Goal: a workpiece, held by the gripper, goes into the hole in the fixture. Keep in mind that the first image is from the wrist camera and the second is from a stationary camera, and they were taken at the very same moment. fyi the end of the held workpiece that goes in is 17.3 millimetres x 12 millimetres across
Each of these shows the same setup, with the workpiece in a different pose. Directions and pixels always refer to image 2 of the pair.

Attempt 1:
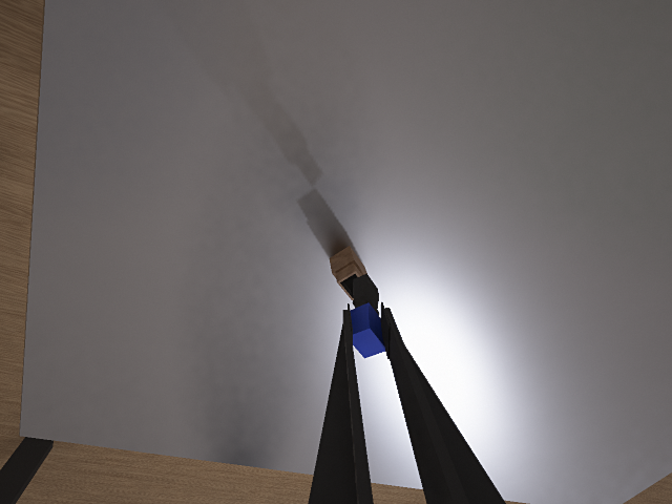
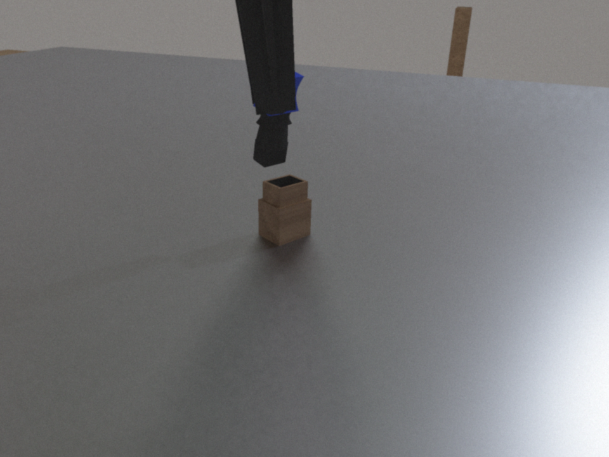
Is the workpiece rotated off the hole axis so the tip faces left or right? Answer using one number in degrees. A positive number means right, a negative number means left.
-6
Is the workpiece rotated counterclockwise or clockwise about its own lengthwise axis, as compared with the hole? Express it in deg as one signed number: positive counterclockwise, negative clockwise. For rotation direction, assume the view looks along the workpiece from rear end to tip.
-1
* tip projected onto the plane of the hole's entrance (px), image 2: (269, 178)

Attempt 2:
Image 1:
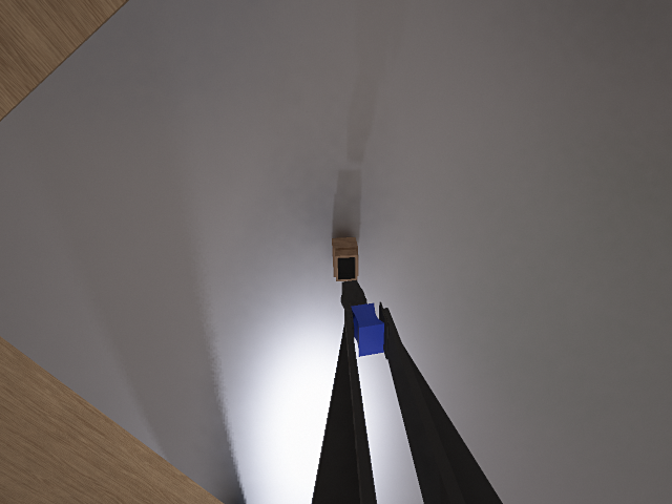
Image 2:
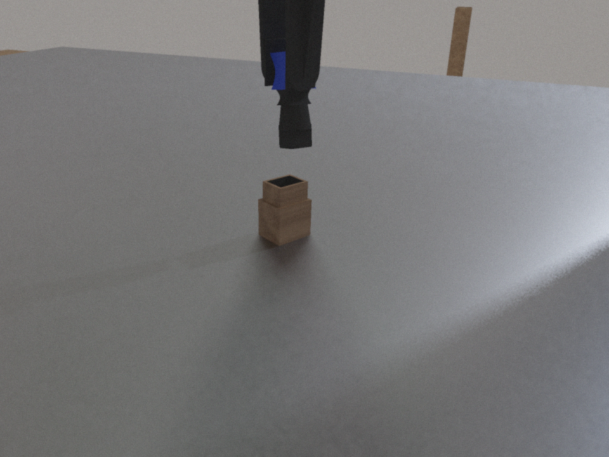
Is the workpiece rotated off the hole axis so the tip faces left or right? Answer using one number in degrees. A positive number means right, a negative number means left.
+3
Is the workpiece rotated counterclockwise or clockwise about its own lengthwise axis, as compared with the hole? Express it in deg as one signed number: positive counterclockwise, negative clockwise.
0
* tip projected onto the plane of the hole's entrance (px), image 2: (295, 178)

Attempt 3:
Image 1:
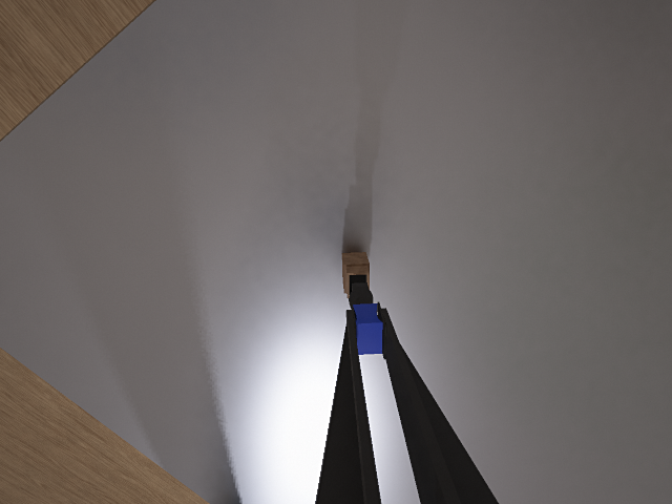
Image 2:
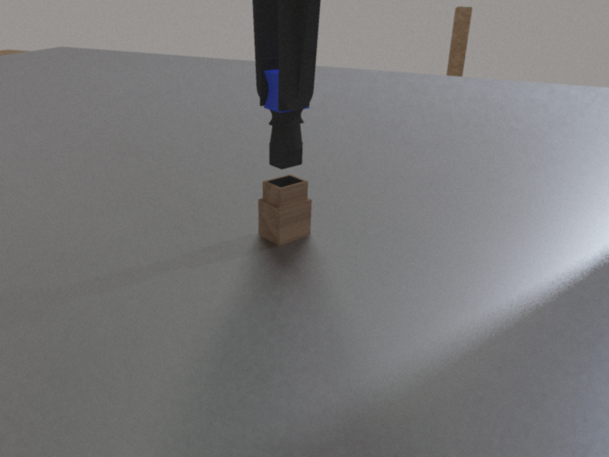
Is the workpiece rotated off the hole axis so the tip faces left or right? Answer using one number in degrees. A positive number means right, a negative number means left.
0
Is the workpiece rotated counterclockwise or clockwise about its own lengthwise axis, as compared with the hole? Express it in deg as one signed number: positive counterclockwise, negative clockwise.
0
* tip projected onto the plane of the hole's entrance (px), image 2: (285, 181)

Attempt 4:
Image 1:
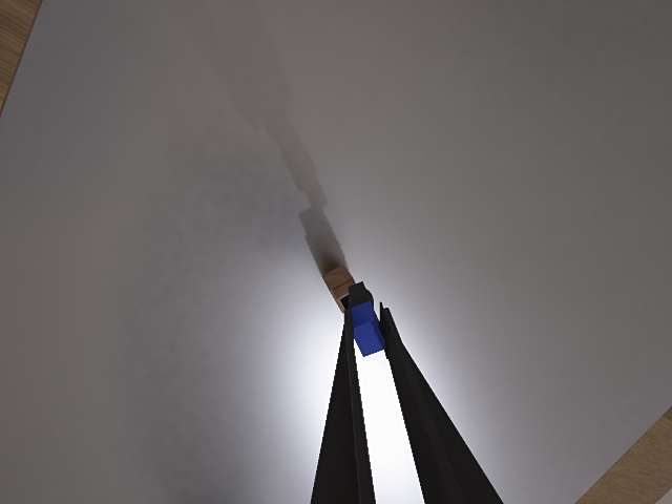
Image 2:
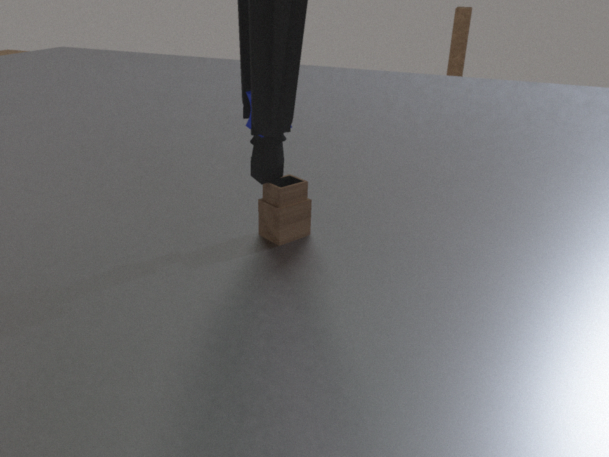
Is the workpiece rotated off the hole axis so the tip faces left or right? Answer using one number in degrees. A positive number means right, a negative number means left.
-2
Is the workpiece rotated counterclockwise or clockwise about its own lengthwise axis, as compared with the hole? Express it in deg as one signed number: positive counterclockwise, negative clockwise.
-2
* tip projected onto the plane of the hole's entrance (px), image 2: (266, 180)

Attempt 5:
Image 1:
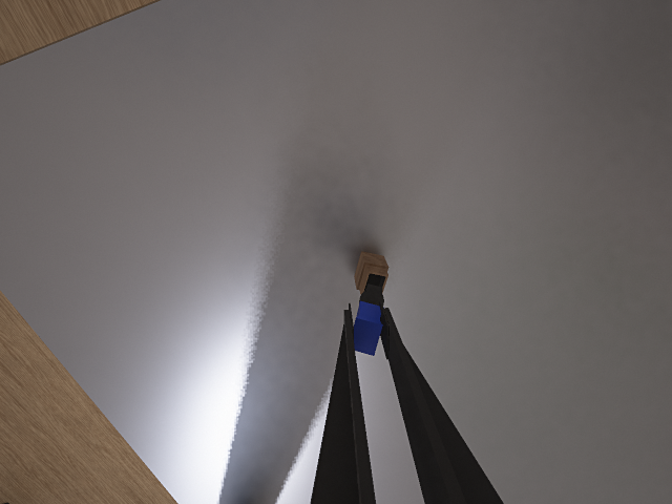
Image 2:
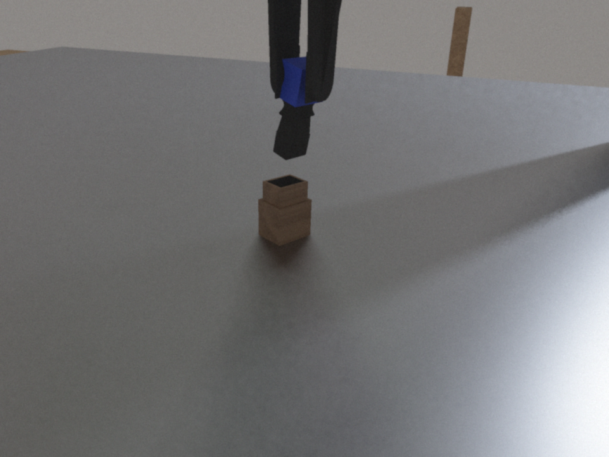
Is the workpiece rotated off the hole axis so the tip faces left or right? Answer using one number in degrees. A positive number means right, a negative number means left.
-9
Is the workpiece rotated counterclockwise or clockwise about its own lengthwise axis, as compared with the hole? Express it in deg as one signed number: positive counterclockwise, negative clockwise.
+3
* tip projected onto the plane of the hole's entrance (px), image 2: (288, 183)

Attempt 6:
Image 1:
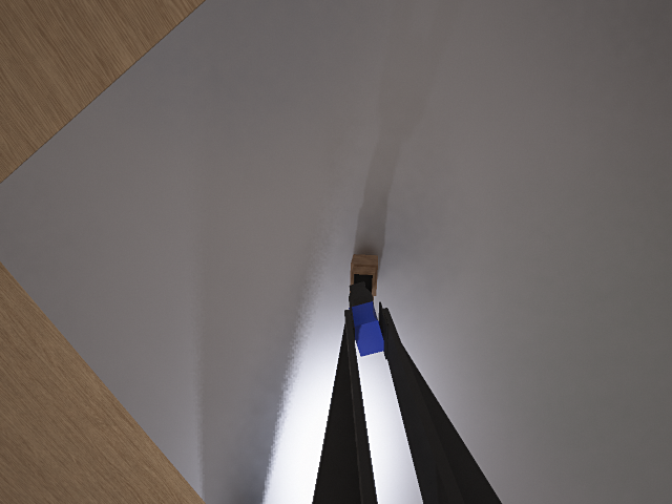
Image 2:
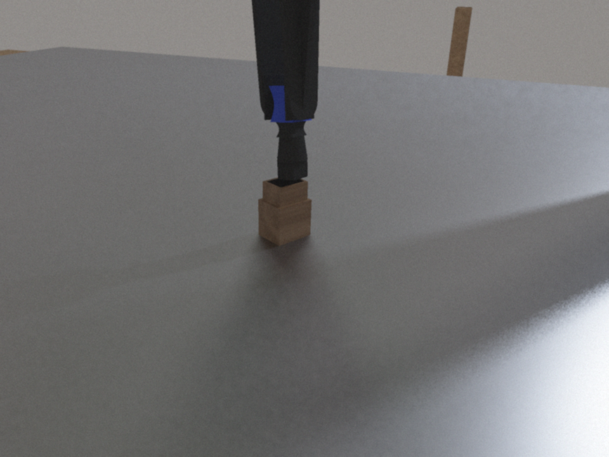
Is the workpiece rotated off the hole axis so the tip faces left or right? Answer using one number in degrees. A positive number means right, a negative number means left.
+3
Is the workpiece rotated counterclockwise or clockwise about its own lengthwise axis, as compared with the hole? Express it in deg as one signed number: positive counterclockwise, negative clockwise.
+17
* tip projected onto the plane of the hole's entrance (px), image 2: (292, 180)
